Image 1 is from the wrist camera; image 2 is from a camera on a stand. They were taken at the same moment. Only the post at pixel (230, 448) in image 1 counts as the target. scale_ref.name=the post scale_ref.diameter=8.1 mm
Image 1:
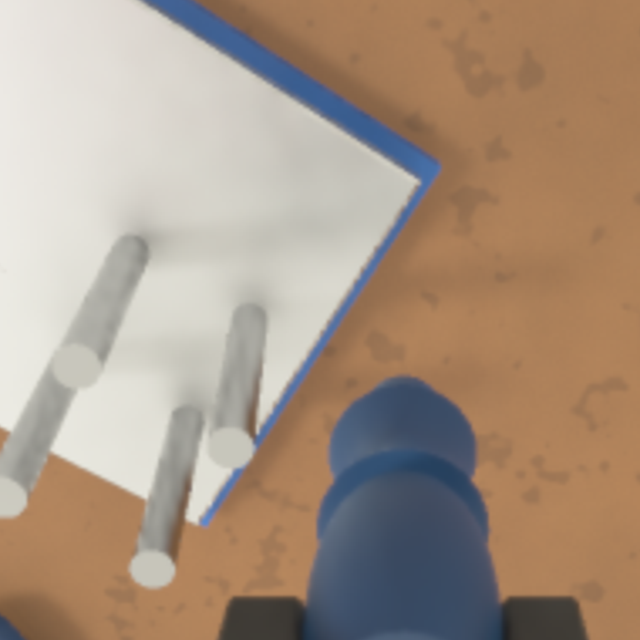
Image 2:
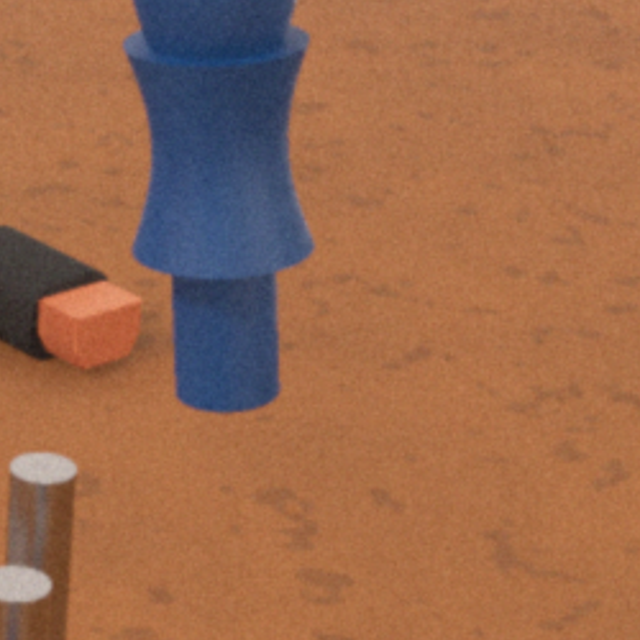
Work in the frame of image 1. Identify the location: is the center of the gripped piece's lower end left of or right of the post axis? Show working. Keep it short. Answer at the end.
Leading end at [403, 412], post at [230, 448]
Gap along the axis ≈ 1.8 mm
Pushed straight on, it lands at [402, 408]
Its miss has a component of 171.7 px right
Scale that way ≈ 5.81 px/mm
Offset = 171.7 / 5.81 = 29.6 mm
So: right
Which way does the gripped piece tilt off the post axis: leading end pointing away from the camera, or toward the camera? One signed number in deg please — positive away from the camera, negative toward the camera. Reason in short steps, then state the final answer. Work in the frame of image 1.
Leading end at [403, 412]
50 mm back along its center line: [403, 540]
If it were straight, that would be at [426, 571]
The difference has a component of 30.1 px toward the camera
At about 6.45 px/mm, that's 30.1 / 6.45 = 4.7 mm
Its tail end leans asin(4.7 / 50) = 5° that way, so its leading end points away from the camera
So: 5
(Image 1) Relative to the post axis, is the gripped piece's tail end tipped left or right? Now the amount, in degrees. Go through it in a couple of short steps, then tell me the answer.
Leading end at [403, 412]
50 mm back along its center line: [403, 540]
If it were straight, that would be at [426, 571]
The difference has a component of 25.0 px left
At about 7.56 px/mm, that's 25.0 / 7.56 = 3.3 mm
Its tail end leans asin(3.3 / 50) = 4° that way, so its leading end points right
So: left, 4°
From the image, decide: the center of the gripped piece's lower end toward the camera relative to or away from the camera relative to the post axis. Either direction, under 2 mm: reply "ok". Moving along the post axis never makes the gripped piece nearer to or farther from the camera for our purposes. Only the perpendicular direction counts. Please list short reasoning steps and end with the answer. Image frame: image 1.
Image 1: leading end at [403, 412], post at [230, 448]
Image 2: leading end at [227, 393], post at [43, 467]
Let g be the gap along the axis, d the offset away from image 1's camera, and s the offset to the right in image 1
s ≈ 29.5 mm
In image 1 it looks -10.4 mm out along the axis: 0.46 g + 0.88 d - 0.14 s = -10.4
In image 2 it looks 10.7 mm out along the axis: 0.89 g - 0.41 d + 0.2 s = 10.7
Solving: g = 1.7 mm, d = -8.0 mm
So: toward
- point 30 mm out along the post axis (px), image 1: [216, 537]
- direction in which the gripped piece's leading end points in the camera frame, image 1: [0.00, -0.39, 0.92]
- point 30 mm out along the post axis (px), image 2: [55, 240]
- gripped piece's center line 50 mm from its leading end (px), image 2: [215, 15]
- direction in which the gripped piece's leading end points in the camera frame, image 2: [0.05, 0.95, 0.31]
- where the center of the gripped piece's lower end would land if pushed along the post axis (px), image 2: [226, 406]
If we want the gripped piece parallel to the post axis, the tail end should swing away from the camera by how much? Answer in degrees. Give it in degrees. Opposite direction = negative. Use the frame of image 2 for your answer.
-3
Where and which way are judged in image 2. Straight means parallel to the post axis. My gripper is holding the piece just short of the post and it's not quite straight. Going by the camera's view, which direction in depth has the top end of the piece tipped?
Away from the camera
